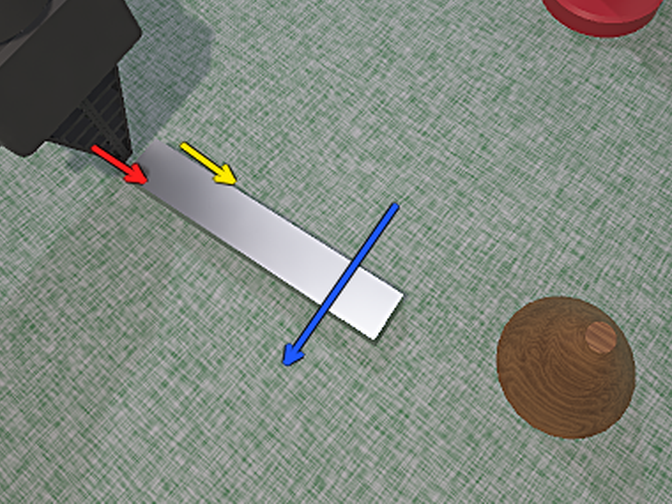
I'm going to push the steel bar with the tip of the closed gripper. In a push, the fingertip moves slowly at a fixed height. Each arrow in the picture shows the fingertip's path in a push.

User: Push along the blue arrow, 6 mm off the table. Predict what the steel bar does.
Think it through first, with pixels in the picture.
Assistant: The push goes from [395, 206] to [286, 362].
In the picture, it goes mostly down.
The center of mass is at [260, 237].
The push's line passes right of the center of mass.
Pushing down, right of the center of mass, turns it clockwise.
Answer: It slides, and turns clockwise by about 40° (seen from above).
